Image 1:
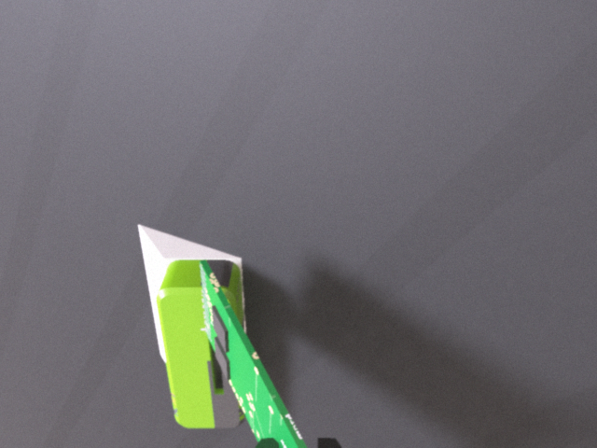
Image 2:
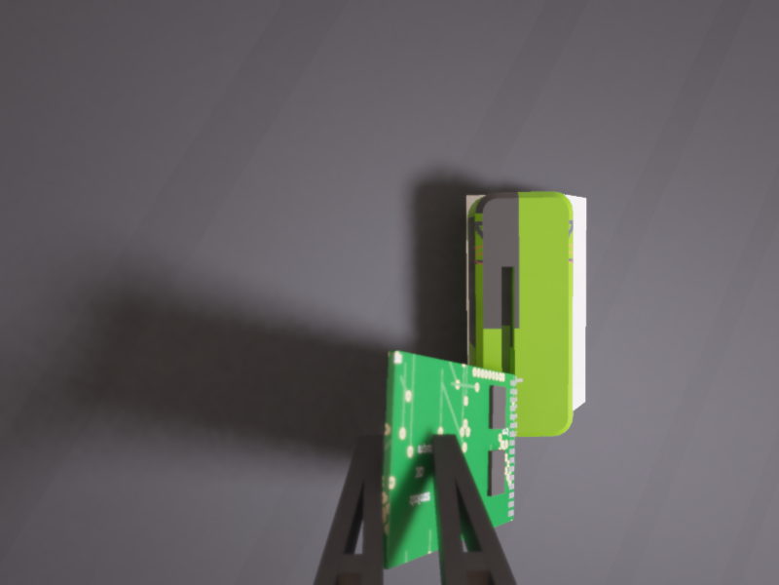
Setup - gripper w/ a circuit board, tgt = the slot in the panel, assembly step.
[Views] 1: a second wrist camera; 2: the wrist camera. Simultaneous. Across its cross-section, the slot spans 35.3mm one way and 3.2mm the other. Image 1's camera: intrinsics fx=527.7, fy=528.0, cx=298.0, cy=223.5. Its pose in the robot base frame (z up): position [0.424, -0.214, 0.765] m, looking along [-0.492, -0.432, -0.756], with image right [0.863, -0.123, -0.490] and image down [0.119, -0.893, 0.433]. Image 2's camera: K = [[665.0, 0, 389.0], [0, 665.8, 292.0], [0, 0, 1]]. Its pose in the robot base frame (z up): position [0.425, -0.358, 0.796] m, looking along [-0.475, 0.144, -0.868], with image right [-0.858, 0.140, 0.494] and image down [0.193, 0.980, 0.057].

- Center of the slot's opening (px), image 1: (214, 354)
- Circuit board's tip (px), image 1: (206, 299)
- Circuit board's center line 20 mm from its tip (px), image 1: (234, 355)
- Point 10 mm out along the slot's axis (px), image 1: (210, 378)
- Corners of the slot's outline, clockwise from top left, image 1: (204, 310), (215, 310), (224, 394), (214, 394)
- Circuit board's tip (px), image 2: (511, 445)
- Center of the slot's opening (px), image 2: (508, 339)
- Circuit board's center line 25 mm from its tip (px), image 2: (473, 449)
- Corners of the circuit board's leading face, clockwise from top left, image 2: (509, 375), (515, 375), (514, 519), (507, 518)
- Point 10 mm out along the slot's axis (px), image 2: (516, 345)
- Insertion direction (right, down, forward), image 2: [0.00, -0.08, 1.00]
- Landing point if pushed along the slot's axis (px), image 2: (508, 440)
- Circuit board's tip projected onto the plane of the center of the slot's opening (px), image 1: (208, 289)

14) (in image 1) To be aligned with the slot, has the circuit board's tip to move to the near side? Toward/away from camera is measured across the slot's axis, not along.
No

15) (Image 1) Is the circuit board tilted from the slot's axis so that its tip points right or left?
Left

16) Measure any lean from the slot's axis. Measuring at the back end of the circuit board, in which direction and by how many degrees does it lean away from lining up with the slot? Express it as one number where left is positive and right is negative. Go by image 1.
-31°

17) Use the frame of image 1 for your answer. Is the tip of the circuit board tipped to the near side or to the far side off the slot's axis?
Near side

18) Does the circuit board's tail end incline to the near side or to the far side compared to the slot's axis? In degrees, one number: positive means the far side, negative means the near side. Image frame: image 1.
8

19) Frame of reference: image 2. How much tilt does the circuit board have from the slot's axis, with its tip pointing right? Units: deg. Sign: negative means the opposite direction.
28
